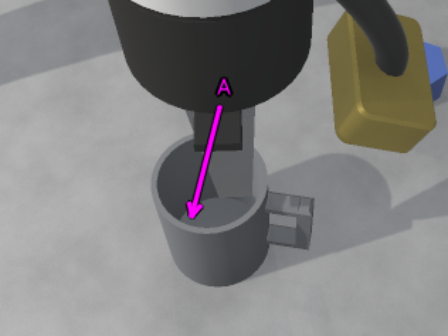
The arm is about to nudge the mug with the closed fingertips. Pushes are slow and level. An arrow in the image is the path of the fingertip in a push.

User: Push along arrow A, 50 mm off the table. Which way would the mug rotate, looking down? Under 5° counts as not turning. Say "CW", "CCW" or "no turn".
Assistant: CCW
